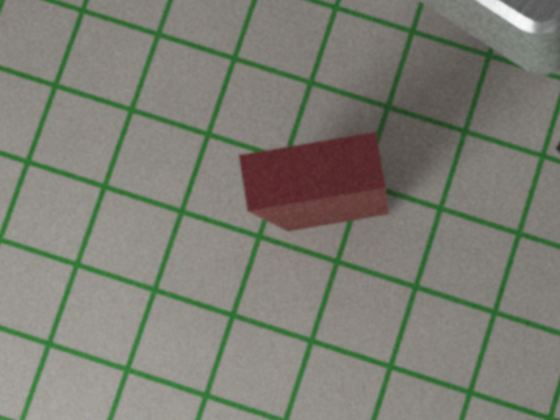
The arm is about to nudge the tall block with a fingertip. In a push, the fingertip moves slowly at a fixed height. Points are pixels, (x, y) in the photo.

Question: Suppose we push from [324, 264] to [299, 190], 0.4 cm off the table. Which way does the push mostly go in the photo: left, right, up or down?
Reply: up

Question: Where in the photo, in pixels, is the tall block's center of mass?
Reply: [325, 189]

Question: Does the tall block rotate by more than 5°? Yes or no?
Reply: Yes
